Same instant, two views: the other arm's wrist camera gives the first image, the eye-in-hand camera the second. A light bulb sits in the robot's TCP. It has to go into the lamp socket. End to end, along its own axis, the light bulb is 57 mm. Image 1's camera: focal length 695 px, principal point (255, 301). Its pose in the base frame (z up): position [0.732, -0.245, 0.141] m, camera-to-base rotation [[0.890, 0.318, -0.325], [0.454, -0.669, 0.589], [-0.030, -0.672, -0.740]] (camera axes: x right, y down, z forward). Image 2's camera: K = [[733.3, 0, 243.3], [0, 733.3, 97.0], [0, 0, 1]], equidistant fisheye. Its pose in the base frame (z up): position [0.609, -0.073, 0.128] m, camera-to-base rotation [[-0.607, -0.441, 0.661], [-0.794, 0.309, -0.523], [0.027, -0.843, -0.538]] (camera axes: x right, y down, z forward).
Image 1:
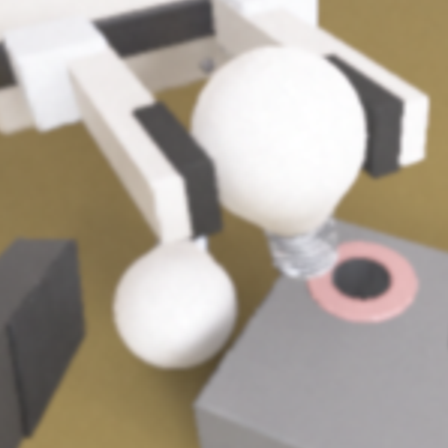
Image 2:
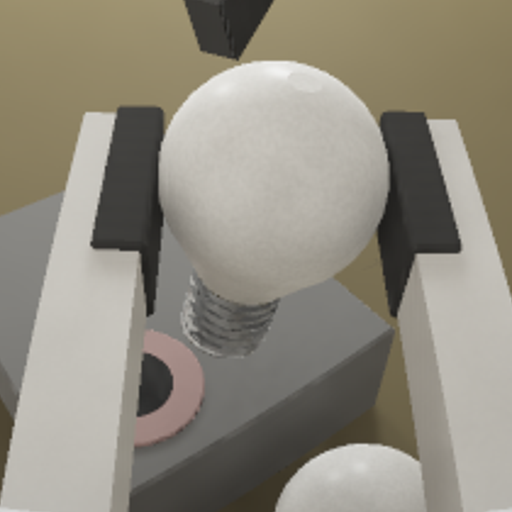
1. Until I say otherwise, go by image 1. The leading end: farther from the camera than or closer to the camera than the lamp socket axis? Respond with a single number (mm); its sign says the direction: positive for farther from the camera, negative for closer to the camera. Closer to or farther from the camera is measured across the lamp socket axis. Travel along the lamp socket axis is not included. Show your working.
Image 1: leading end at (306, 255), lamp socket at (361, 278)
Image 2: leading end at (222, 326), lamp socket at (131, 383)
Let g be the gap along the axis, d the offset away from image 1's camera, and s the offset to the right in image 1
s ≈ -15.0 mm
In image 1 it looks 4.2 mm out along the axis: 0.7 g + 0.71 d + 0.04 s = 4.2
In image 2 it looks 8.6 mm out along the axis: 0.58 g - 0.57 d + 0.58 s = 8.6
Solving: g = 18.5 mm, d = -11.5 mm
Final answer: -11.5

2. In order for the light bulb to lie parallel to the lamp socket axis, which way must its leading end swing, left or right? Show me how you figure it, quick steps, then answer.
Leading end at (306, 255)
50 mm back along its center line: (266, 93)
If it were straight, that would be at (312, 77)
The difference has a component of 43.9 px left
At about 4.97 px/mm, that's 43.9 / 4.97 = 8.8 mm
Its top leans asin(8.8 / 50) = 10° that way, so its leading end points right
Final answer: Left

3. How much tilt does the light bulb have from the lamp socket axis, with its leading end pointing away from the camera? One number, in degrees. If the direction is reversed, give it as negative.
6

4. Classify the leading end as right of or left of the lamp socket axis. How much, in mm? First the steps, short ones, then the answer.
Leading end at (306, 255), lamp socket at (361, 278)
Gap along the axis ≈ 18.5 mm
Pushed straight in, it lands at (305, 304)
Its miss has a component of 54.3 px left
Scale that way ≈ 3.61 px/mm
Offset = 54.3 / 3.61 = 15.0 mm
Final answer: 15.0 mm left
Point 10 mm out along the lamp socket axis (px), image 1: (364, 252)
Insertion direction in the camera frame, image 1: [0.03, 0.67, 0.74]
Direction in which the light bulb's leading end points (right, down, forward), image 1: [0.22, 0.60, 0.77]
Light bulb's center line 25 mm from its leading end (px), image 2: (253, 236)
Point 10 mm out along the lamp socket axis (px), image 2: (127, 354)
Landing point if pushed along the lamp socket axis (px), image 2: (221, 381)

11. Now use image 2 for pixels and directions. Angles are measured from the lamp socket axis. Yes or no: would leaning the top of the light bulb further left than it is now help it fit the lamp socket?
yes
